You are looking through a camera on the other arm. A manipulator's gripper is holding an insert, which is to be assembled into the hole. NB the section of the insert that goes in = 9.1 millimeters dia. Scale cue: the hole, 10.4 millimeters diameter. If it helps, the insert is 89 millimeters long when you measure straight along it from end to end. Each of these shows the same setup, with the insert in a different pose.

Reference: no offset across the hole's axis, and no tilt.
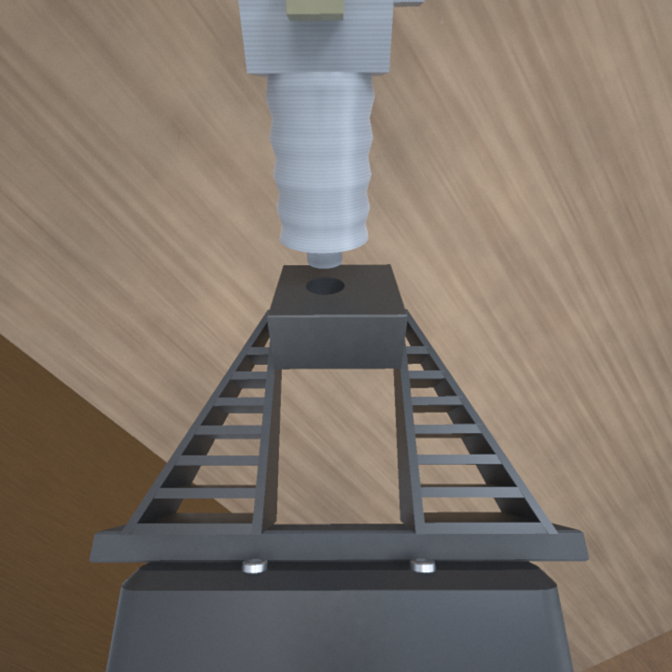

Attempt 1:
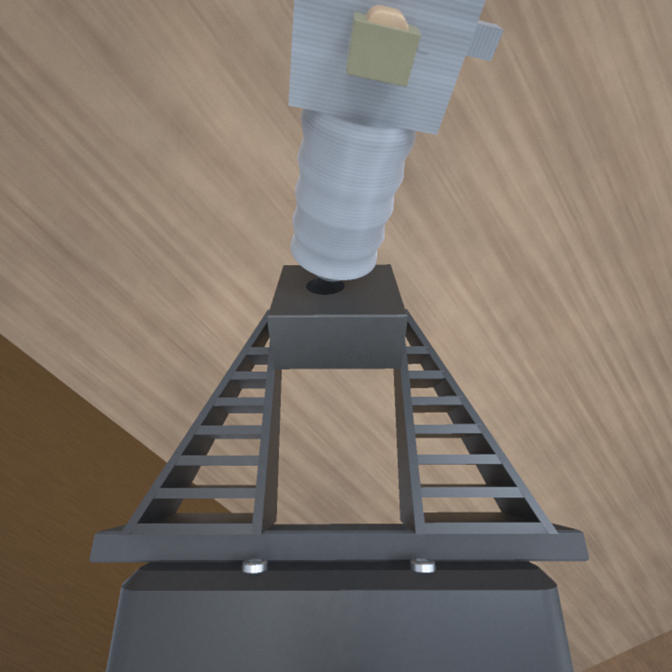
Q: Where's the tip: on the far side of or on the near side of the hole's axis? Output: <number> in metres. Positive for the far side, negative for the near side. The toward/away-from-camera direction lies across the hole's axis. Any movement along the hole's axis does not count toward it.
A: 0.0006
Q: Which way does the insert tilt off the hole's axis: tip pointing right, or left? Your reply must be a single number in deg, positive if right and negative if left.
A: -9
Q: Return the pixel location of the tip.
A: [330, 270]

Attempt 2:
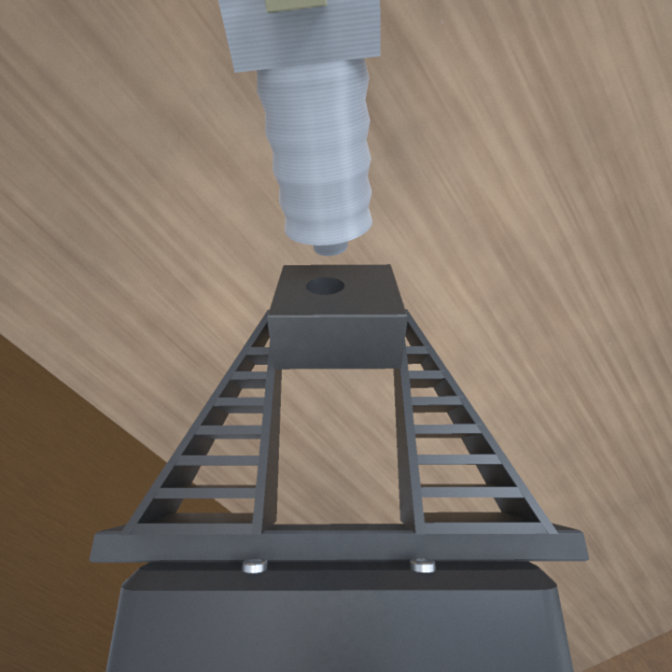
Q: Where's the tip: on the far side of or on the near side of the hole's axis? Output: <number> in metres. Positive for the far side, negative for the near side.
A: 0.0031
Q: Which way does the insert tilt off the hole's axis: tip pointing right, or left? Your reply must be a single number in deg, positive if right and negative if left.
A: 5
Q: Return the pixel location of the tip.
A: [330, 247]

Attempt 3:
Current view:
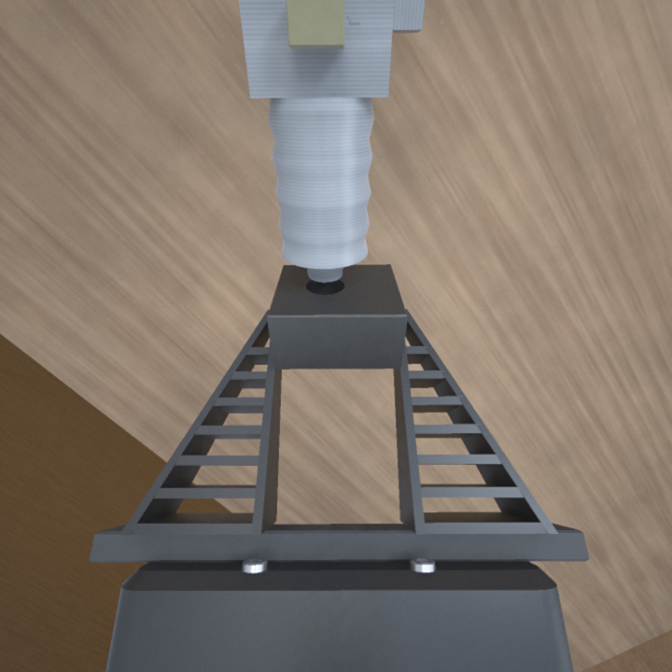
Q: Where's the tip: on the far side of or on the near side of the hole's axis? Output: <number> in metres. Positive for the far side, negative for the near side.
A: -0.0001
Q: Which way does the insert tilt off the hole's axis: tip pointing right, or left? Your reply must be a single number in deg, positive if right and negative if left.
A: 0
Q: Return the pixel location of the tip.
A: [325, 274]

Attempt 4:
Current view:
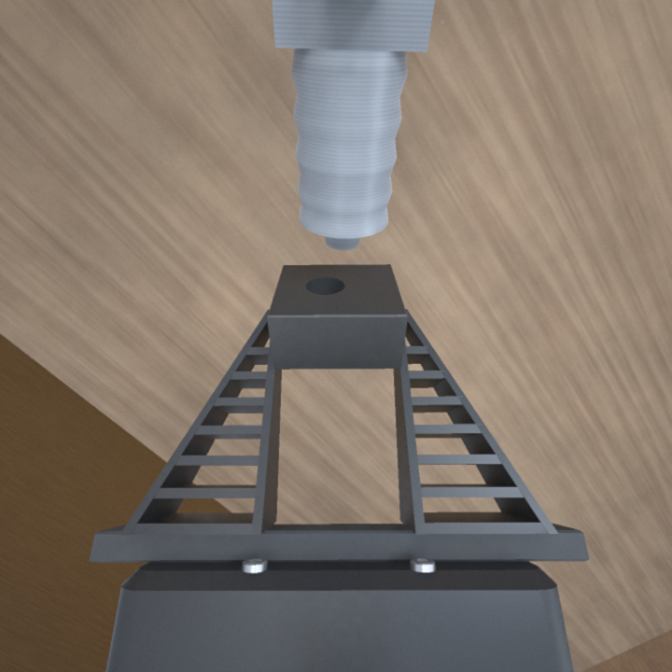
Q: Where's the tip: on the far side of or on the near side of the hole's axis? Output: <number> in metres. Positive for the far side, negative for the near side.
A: 0.0023
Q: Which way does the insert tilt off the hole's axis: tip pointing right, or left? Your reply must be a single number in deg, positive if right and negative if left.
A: -2
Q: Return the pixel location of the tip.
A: [342, 242]

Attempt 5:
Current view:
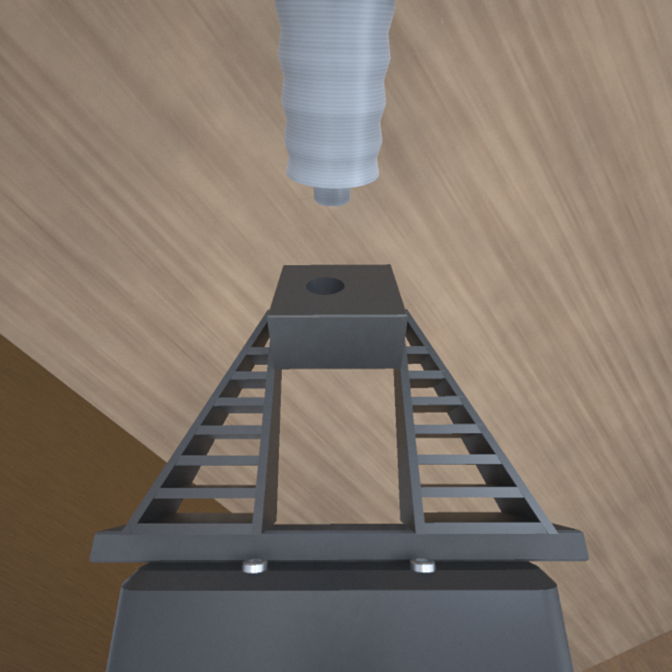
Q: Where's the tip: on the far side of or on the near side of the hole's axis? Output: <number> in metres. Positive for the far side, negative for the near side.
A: 0.0055
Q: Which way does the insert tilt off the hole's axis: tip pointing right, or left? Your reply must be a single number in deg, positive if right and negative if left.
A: -2
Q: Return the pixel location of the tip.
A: [332, 199]

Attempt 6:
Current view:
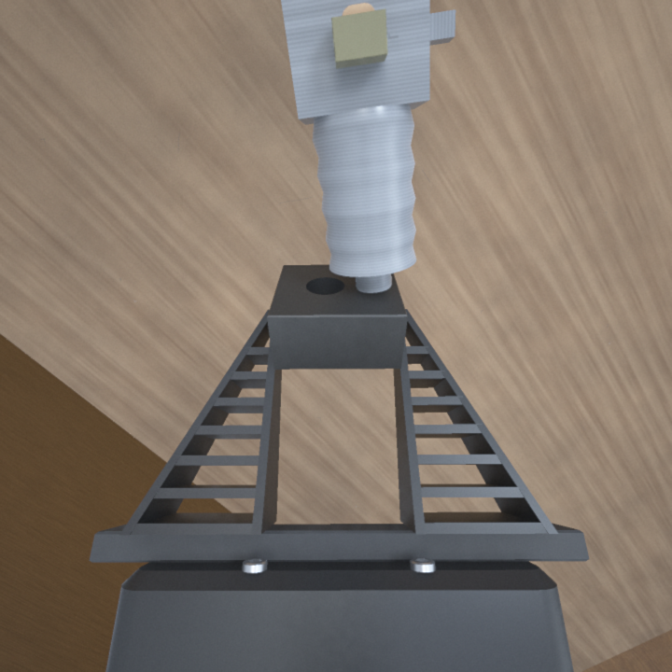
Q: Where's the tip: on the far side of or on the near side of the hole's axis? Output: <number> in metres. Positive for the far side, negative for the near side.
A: -0.0020
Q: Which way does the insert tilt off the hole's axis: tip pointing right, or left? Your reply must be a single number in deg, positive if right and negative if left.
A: 7
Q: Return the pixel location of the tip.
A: [374, 286]

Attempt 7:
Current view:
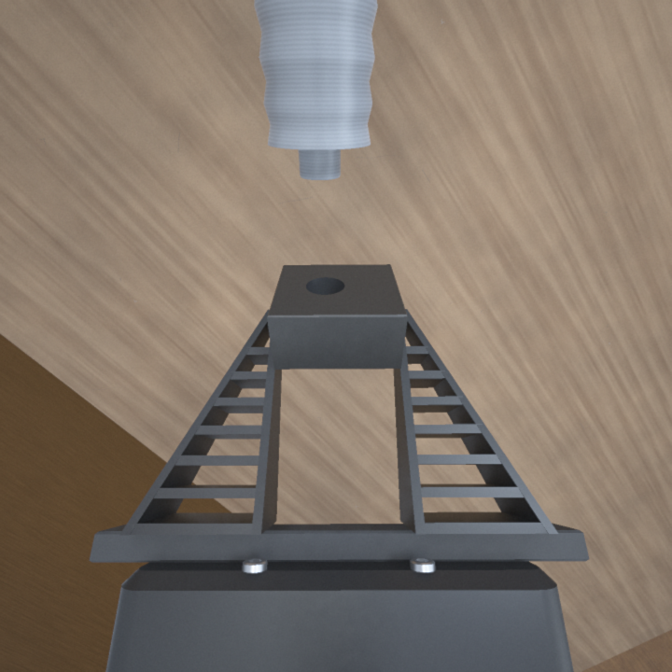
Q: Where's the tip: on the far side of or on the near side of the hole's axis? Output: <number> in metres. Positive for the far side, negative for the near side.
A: -0.0002
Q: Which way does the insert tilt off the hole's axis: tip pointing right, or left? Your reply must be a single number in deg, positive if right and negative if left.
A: 0
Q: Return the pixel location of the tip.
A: [320, 176]
